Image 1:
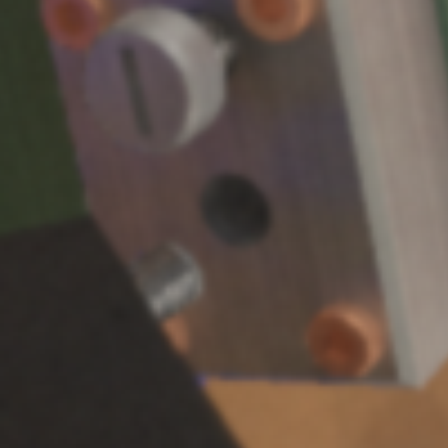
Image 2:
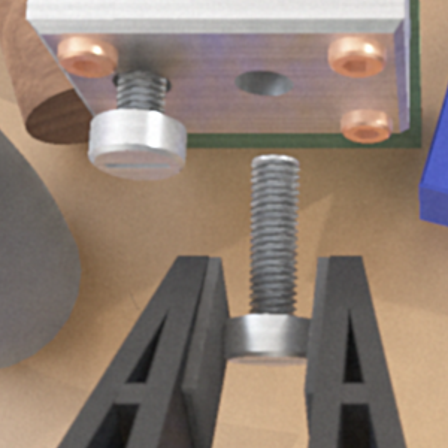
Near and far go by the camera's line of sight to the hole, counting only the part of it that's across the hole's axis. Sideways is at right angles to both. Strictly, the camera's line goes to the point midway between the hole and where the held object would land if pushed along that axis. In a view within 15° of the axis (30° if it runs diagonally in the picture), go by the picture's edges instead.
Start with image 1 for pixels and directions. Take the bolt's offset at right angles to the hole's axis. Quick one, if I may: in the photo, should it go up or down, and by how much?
Up, 0.9 mm
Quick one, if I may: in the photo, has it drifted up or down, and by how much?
Down, 0.9 mm
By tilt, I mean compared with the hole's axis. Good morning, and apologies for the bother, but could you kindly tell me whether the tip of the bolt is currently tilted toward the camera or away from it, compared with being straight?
Toward
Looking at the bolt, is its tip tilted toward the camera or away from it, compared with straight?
toward
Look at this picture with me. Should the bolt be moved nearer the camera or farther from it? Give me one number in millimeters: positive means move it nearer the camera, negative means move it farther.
+1.6 mm
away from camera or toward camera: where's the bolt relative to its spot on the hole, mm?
away from camera, 1.6 mm
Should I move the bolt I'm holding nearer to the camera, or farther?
I should move it nearer.
